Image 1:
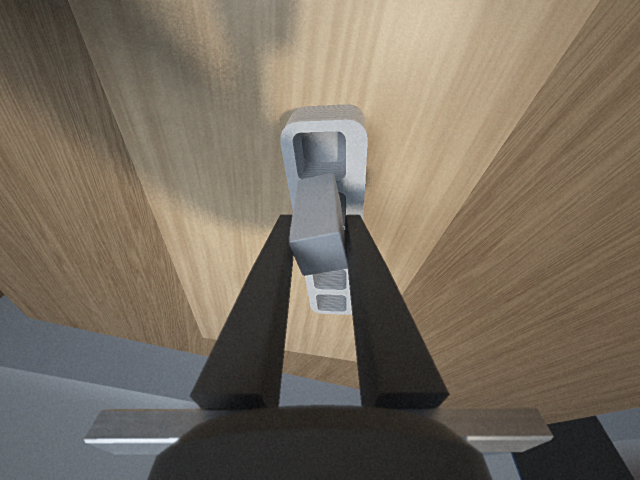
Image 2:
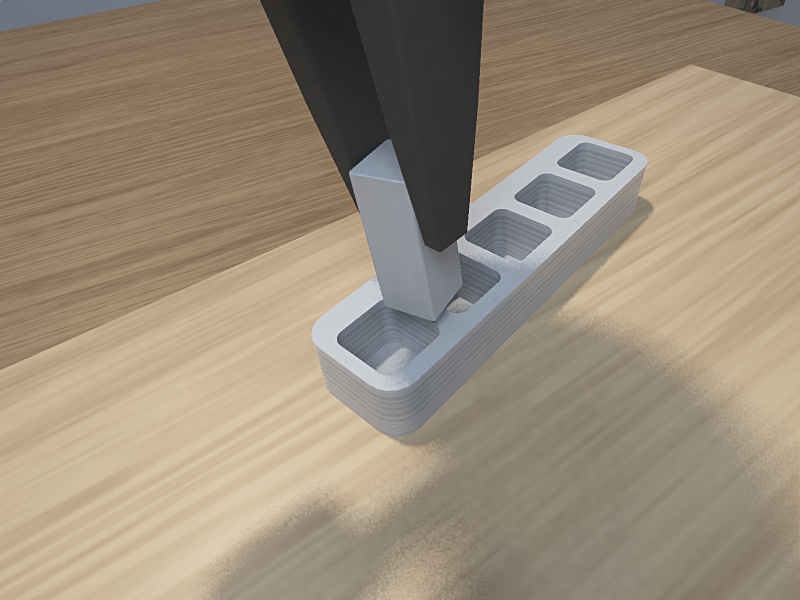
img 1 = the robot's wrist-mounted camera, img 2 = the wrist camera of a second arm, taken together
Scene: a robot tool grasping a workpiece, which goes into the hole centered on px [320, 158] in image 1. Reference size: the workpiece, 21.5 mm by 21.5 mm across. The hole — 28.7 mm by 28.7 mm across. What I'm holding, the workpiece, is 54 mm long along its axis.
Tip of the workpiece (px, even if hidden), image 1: (319, 192)
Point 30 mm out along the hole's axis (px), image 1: (314, 186)
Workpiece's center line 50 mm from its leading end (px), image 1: (319, 249)
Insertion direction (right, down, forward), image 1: [0.09, -0.67, 0.74]
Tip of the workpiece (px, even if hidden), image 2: (423, 295)
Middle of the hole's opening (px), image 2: (388, 334)
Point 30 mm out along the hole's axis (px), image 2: (379, 270)
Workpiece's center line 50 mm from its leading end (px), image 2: (399, 172)
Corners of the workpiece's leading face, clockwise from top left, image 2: (414, 271), (462, 284), (433, 321), (385, 305)
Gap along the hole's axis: 6.1 mm
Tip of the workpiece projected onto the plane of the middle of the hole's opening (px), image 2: (424, 306)
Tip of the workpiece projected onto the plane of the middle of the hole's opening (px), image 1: (320, 186)

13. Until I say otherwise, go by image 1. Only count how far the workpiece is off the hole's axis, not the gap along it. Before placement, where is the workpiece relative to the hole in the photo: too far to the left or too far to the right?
It's too far to the right.

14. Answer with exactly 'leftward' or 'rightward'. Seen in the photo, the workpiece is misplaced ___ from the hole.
rightward

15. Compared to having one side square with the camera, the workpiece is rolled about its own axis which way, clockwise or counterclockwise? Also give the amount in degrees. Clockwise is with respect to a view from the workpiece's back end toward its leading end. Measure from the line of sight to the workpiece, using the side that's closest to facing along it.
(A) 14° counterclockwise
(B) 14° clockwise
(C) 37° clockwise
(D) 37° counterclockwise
A

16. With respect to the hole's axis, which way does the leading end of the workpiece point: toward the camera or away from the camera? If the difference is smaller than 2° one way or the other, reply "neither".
Away

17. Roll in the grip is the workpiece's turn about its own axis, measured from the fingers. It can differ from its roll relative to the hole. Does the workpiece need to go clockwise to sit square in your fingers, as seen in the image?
Yes

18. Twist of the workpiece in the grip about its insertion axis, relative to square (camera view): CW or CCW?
CCW

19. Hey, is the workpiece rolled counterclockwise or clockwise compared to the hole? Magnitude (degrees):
Counterclockwise, 10°

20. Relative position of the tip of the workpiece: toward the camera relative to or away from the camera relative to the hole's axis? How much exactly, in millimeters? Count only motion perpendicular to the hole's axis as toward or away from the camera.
Away, 18.2 mm

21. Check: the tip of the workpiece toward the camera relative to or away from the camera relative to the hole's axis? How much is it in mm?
Away, 18.2 mm

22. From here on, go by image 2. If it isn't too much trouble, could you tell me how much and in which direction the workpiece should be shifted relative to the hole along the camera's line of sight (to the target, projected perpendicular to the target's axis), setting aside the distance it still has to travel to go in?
12.1 mm toward the camera
